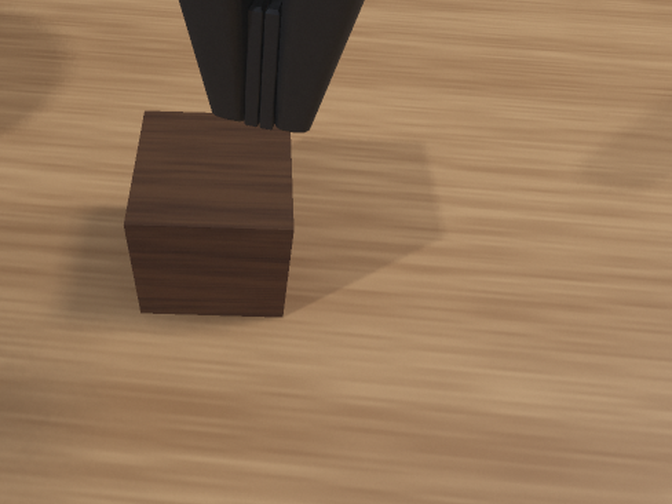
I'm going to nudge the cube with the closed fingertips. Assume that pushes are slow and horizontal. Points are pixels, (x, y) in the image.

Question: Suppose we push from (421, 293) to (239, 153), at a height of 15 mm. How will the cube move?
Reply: It slides, and turns counterclockwise by about 40° (seen from above).
